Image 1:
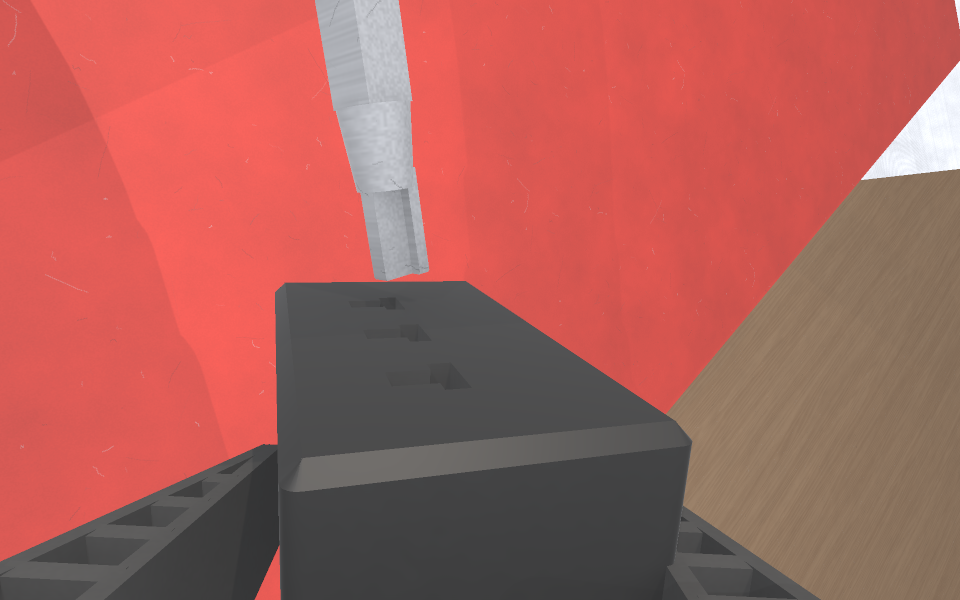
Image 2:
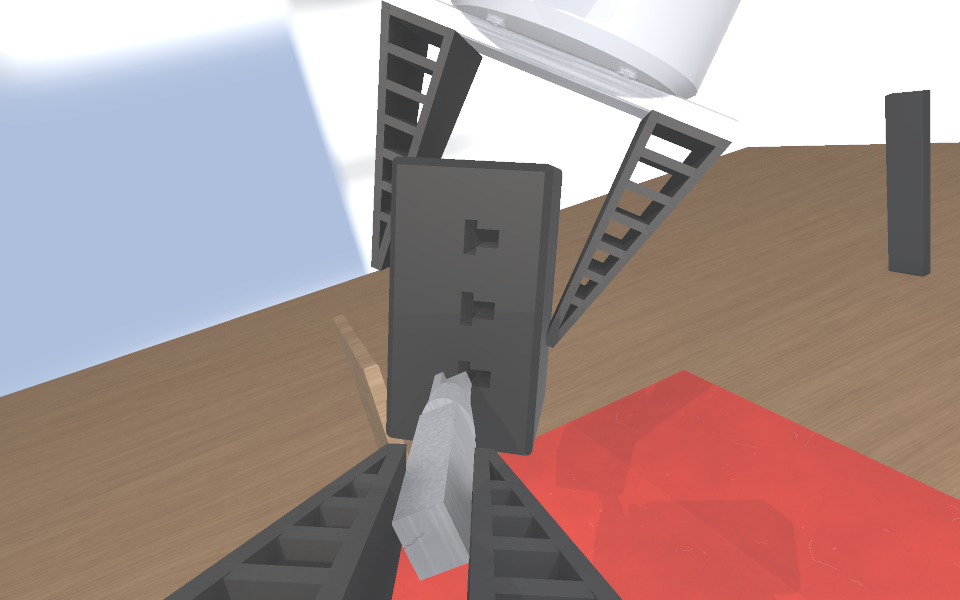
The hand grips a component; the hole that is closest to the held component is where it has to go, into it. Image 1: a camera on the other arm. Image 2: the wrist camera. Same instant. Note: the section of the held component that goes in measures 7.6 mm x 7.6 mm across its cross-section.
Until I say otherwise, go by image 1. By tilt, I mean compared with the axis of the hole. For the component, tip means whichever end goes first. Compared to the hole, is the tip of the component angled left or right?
Right.
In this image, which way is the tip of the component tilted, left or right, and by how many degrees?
Right, 10 degrees
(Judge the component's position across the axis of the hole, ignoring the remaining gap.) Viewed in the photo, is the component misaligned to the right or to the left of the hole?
Right
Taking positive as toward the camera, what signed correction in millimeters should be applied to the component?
+0.6 mm
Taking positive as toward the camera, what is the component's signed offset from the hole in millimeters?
-0.6 mm
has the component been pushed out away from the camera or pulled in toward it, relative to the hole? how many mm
pushed out away from the camera, 0.6 mm
